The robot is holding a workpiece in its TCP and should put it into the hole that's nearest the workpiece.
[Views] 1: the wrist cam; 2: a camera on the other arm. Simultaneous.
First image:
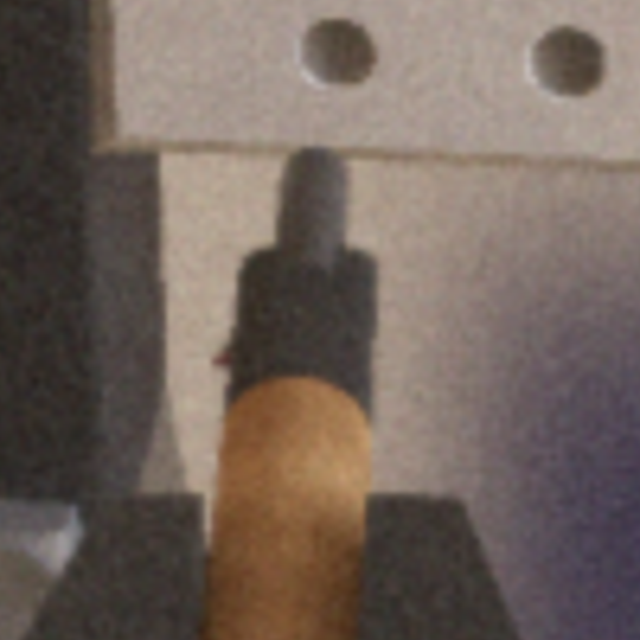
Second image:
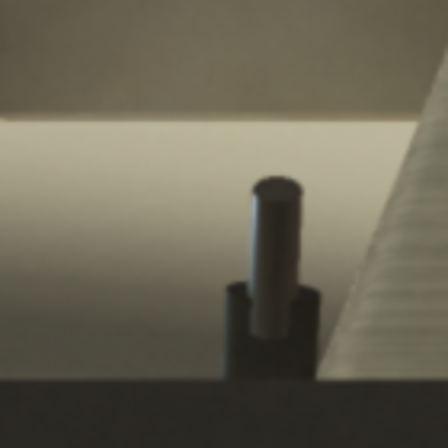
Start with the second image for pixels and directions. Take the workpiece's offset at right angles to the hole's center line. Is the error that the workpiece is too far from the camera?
No
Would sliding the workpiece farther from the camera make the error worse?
No
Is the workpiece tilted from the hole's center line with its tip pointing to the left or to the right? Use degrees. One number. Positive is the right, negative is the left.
5
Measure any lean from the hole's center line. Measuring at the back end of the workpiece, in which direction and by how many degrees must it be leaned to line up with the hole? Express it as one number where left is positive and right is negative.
-5°
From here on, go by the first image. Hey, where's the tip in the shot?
(315, 174)
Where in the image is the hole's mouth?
(336, 54)
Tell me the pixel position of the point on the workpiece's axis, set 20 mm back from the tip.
(299, 386)
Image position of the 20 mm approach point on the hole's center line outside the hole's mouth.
(288, 232)
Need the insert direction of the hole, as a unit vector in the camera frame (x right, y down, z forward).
[0.09, -0.31, 0.95]
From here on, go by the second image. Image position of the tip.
(277, 189)
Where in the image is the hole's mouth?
(274, 80)
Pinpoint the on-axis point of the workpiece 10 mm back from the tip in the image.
(272, 301)
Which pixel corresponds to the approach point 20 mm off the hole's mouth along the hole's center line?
(288, 300)
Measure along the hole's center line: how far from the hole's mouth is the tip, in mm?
7.0 mm
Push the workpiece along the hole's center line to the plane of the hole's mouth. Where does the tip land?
(272, 107)
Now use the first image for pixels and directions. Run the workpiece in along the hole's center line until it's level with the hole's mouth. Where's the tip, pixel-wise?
(330, 114)
